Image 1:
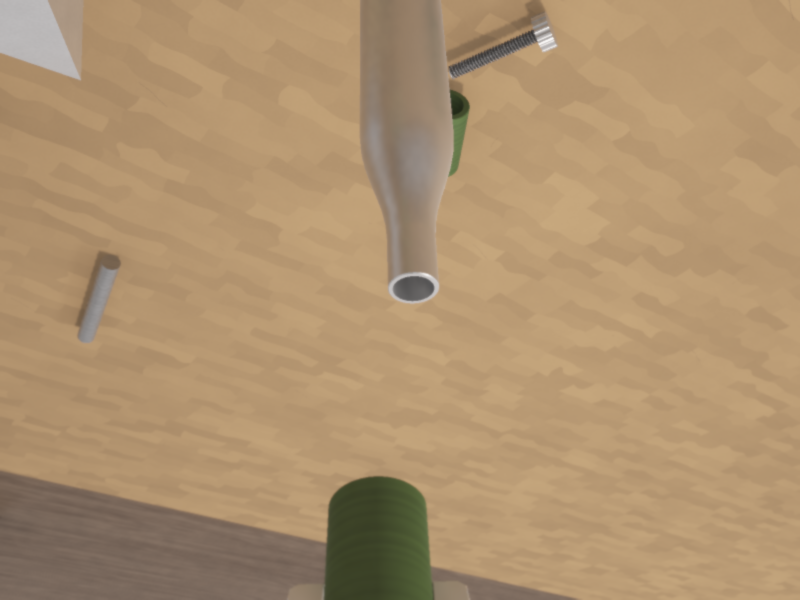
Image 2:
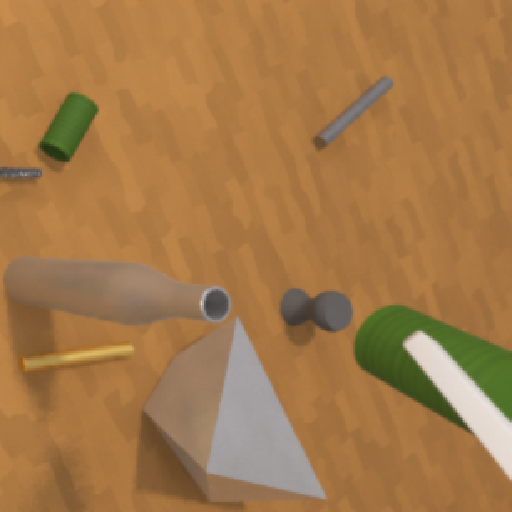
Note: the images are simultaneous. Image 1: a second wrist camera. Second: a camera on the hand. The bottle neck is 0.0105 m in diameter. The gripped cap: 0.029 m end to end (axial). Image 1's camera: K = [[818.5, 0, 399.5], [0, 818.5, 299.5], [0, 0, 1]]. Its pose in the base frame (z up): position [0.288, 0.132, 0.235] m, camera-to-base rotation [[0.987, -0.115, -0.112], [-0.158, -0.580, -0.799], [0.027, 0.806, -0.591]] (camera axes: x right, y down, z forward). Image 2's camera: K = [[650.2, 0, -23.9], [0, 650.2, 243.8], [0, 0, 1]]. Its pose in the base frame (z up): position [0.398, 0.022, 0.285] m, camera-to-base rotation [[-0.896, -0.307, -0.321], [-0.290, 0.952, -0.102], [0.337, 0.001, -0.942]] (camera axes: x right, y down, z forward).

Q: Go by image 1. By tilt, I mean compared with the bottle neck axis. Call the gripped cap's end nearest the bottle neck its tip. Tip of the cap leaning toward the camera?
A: No
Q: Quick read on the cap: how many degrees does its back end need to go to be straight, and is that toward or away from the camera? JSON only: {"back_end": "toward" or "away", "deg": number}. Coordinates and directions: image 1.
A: {"back_end": "away", "deg": 17}
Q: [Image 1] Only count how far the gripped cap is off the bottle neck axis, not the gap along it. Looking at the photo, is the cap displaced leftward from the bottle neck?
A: Yes
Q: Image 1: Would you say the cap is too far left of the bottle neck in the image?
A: Yes
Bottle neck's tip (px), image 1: [413, 288]
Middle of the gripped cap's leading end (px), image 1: [377, 507]
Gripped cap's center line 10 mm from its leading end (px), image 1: [378, 558]
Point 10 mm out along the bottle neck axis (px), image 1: [415, 329]
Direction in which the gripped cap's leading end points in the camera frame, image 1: [-0.03, -0.60, 0.80]
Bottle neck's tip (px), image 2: [216, 304]
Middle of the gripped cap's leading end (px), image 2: [386, 339]
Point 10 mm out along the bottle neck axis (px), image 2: [241, 308]
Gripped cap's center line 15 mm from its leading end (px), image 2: [445, 369]
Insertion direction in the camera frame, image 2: [-0.34, 0.00, 0.94]
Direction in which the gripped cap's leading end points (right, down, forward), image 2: [-0.19, -0.26, 0.95]
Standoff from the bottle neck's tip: 46.5 mm
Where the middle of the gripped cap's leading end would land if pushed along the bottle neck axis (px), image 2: [235, 316]
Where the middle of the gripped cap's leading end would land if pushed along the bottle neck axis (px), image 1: [375, 289]
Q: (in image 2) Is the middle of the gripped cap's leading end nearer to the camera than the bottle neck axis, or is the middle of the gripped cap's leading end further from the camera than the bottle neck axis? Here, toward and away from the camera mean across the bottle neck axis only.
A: Further
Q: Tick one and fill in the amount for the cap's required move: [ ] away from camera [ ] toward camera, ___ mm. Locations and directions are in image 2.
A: Toward camera, 7.3 mm
